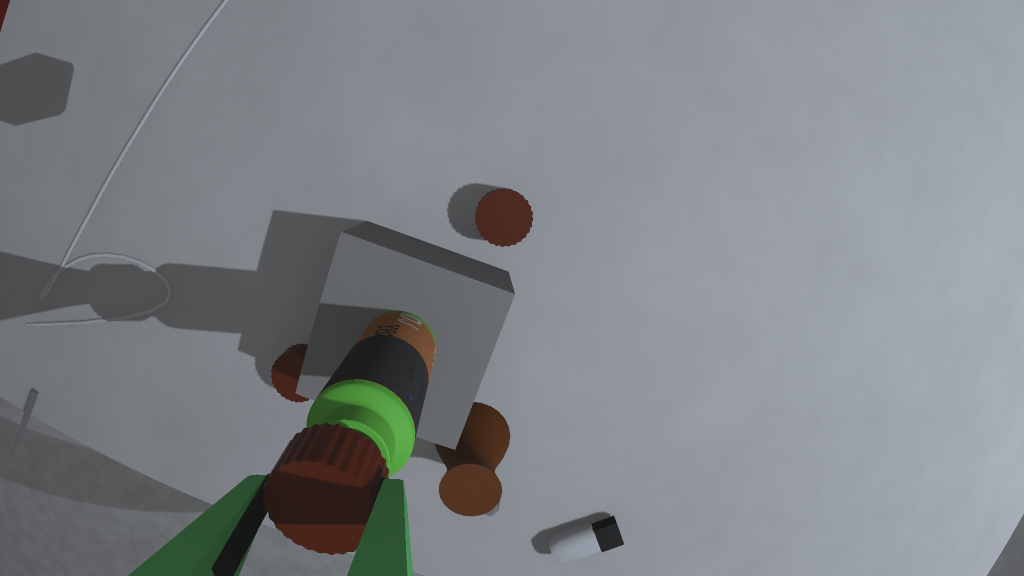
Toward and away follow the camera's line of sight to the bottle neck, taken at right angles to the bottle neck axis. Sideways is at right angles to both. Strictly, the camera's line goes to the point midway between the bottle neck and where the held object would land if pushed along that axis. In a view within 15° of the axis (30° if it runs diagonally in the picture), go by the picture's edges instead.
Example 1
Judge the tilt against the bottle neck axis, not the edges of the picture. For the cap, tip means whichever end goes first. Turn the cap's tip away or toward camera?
away
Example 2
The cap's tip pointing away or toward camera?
toward
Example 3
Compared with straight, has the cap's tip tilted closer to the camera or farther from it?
Closer to the camera.
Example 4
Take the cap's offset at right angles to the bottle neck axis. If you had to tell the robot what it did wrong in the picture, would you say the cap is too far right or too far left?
I'd say it's too far left.
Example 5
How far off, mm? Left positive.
2 mm
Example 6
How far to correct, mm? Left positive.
-2 mm
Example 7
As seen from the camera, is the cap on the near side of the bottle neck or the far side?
far
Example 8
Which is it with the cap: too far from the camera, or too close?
Too far from the camera, 1 mm.
